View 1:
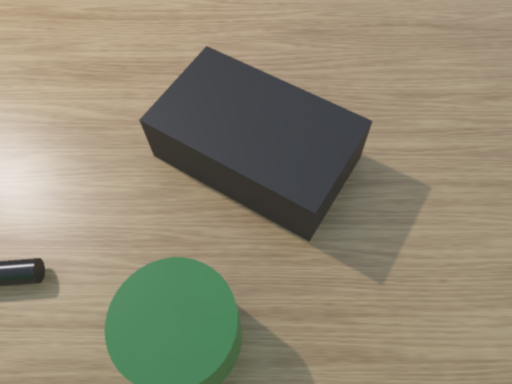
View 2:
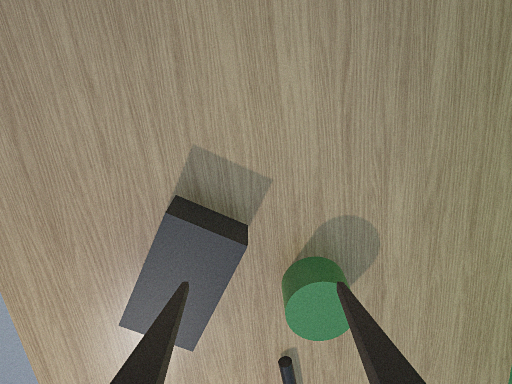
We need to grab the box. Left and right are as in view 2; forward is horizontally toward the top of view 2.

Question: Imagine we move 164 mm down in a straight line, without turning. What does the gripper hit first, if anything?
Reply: Nothing
